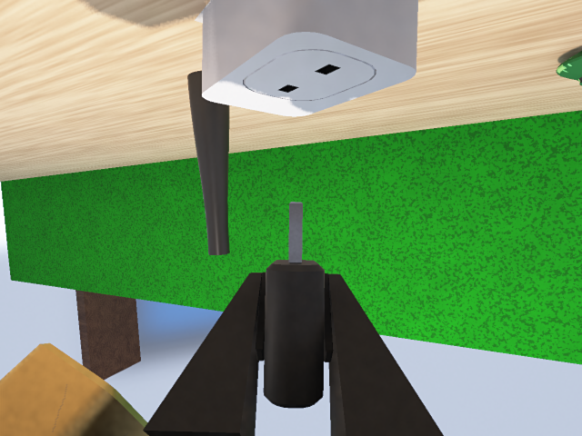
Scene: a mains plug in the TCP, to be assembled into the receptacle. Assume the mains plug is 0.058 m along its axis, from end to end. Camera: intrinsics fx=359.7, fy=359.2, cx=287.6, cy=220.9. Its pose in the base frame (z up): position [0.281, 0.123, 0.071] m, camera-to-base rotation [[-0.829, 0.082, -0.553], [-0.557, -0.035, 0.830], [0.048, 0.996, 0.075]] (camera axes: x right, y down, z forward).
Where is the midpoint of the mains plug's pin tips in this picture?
(296, 206)
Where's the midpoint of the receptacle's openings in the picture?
(306, 79)
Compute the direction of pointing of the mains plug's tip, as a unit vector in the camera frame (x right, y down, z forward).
[0.02, -1.00, 0.07]
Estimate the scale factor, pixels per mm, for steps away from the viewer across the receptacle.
1.1
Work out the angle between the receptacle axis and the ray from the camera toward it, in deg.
70
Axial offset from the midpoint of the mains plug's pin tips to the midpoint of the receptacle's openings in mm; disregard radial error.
43 mm
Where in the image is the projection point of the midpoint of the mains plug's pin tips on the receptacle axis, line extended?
(303, 206)
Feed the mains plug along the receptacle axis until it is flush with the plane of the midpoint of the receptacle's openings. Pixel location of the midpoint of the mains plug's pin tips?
(298, 79)
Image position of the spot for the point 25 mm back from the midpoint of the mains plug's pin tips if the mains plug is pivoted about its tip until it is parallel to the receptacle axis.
(294, 280)
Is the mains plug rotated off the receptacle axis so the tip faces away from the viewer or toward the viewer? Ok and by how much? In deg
6° away
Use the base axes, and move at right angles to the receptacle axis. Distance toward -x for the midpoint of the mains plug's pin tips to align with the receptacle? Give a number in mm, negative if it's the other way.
3
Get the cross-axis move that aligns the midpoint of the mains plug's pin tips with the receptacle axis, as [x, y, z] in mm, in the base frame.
[-2.6, -0.9, 0.2]
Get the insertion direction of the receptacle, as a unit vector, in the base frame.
[-0.08, 0.00, -1.00]
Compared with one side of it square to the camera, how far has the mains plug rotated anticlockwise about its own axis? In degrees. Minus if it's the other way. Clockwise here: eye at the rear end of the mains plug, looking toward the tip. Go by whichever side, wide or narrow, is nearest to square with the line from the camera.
0
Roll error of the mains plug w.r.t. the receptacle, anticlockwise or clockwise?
anticlockwise
